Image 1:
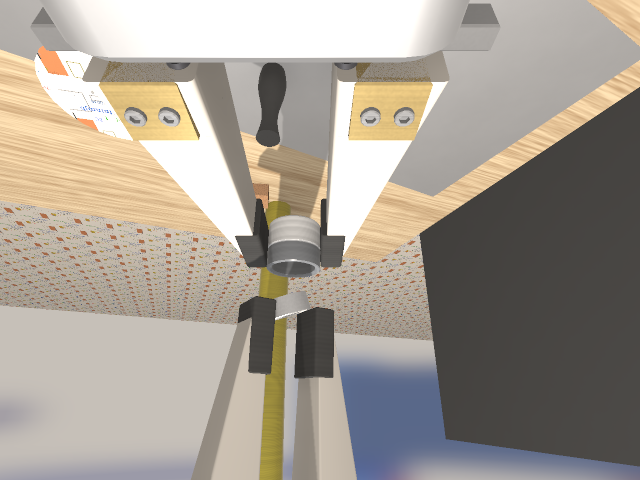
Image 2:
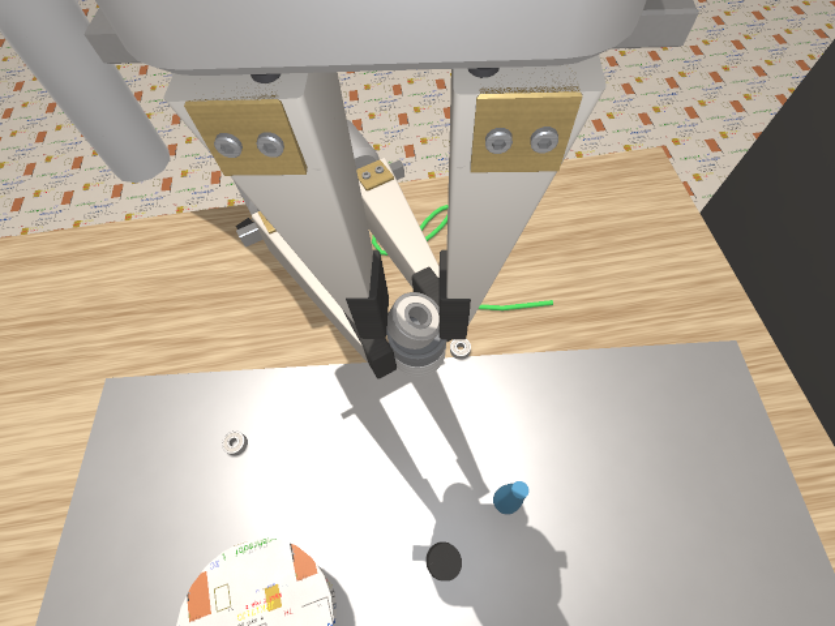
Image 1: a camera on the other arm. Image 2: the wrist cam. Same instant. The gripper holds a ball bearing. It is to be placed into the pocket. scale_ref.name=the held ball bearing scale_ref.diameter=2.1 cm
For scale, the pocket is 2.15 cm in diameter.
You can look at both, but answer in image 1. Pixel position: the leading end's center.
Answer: (284, 297)
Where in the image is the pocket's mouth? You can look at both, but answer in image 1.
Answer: (293, 269)
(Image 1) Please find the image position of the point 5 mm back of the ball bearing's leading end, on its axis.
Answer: (287, 307)
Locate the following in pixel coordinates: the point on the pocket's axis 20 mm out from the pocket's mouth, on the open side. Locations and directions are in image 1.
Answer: (291, 309)
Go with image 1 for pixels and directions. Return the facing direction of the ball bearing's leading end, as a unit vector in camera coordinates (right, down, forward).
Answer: [-0.30, -0.93, 0.20]
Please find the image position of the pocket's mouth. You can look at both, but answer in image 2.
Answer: (417, 330)
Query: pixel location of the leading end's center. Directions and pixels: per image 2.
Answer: (411, 325)
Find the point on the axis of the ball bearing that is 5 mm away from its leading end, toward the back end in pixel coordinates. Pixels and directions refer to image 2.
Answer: (415, 319)
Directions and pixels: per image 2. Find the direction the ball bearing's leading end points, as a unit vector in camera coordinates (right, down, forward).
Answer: [-0.32, 0.42, 0.85]
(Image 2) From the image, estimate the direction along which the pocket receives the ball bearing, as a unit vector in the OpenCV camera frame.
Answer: [0.03, 0.44, 0.90]
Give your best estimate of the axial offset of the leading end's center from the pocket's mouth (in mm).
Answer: 13
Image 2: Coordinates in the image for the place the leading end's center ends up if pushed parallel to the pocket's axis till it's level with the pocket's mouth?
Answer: (412, 338)
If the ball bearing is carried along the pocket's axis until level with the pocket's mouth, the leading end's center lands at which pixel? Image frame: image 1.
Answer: (286, 271)
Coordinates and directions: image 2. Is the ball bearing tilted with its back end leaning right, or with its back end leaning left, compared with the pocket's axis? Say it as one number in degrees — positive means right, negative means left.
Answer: 20
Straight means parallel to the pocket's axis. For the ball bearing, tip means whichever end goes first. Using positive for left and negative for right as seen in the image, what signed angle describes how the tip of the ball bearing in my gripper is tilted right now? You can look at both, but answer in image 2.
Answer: 20°
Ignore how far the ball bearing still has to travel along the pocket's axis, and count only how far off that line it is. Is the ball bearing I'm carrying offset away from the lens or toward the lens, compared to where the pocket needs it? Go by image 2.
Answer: It's offset toward the lens.
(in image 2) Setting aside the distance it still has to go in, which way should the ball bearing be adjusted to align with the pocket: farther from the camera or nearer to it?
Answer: Farther
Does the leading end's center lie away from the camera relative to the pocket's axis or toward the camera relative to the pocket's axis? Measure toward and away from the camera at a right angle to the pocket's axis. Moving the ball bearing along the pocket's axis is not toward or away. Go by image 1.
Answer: away
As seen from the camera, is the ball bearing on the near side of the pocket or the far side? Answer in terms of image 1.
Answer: far
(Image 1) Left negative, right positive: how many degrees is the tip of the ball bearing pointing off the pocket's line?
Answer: -19°
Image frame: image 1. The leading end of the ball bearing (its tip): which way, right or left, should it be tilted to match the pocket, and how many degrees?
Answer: Right, 19°
